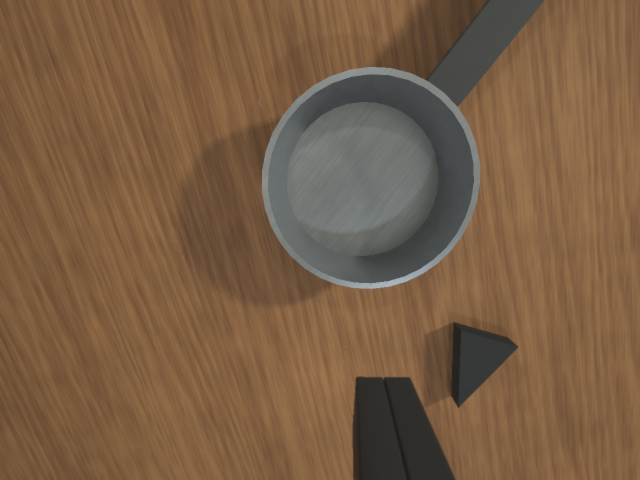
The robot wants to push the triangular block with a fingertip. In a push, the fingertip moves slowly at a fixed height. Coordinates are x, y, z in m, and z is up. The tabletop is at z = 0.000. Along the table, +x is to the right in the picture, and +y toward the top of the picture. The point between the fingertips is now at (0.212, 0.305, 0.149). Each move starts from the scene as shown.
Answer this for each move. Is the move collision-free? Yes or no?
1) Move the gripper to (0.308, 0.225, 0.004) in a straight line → No
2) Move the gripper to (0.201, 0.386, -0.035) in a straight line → No
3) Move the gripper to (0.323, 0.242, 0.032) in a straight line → Yes
